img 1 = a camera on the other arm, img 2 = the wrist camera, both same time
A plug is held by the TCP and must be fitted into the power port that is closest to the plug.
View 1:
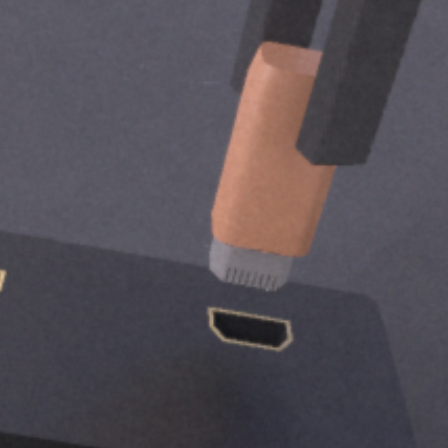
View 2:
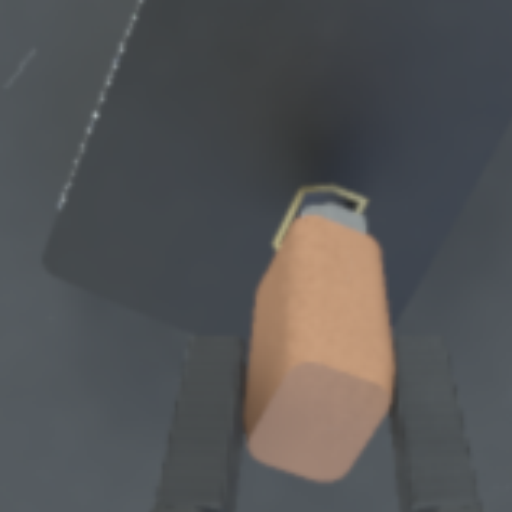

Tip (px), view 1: (247, 274)
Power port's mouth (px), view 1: (250, 329)
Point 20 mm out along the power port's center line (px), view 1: (271, 259)
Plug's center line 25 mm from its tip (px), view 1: (274, 178)
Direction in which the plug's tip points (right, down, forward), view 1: [-0.18, 0.82, 0.54]
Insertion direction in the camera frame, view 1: [-0.18, 0.82, 0.54]
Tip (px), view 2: (317, 244)
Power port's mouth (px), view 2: (316, 228)
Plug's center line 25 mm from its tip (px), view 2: (317, 318)
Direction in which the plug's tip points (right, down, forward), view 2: [0.00, -0.27, 0.96]
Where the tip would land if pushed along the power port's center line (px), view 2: (317, 205)
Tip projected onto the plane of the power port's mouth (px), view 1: (231, 331)

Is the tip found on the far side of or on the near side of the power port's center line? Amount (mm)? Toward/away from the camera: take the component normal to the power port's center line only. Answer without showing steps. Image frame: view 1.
3.0 mm to the near side

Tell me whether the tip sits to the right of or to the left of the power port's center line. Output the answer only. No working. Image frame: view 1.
Left

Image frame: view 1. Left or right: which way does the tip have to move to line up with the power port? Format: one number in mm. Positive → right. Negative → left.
+4.4

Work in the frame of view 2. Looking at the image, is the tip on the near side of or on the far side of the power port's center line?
Near side

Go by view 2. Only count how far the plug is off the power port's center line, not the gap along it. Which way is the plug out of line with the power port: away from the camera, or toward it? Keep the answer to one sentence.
It is out of line toward the camera.
